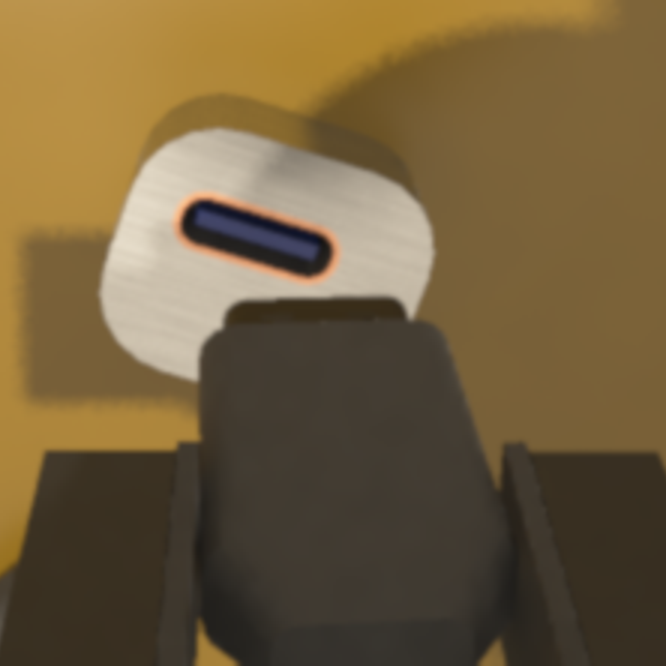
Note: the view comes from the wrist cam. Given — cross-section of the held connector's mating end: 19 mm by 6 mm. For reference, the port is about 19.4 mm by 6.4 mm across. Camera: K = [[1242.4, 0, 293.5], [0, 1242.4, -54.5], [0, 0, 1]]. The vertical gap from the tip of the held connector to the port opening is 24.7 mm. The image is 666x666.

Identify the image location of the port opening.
[257, 238]

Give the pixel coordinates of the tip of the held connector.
[315, 321]

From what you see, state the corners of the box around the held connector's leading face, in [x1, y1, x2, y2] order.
[222, 293, 406, 348]

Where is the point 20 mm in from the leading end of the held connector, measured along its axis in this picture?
[337, 455]

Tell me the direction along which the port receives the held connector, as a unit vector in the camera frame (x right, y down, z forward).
[-0.03, -0.22, 0.98]

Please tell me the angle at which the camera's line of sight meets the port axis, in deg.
25.8

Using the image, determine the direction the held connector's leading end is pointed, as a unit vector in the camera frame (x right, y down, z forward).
[-0.08, -0.29, 0.95]

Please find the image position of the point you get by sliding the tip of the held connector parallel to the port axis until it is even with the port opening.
[305, 216]

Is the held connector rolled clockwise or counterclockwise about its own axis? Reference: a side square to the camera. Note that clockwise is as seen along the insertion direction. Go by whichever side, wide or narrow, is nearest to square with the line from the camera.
Clockwise

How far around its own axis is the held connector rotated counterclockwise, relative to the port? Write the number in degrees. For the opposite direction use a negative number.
+18.3

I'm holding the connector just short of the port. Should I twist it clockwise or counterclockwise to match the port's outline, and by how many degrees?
Clockwise, 18.3 degrees.

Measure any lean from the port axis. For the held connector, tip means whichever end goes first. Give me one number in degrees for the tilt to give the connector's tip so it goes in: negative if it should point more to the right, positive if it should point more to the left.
-2.6°

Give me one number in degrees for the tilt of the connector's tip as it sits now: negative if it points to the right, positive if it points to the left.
+2.6°

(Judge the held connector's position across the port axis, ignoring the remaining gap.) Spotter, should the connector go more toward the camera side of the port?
No

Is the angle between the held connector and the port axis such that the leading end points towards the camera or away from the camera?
Towards

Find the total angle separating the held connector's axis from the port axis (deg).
5.3
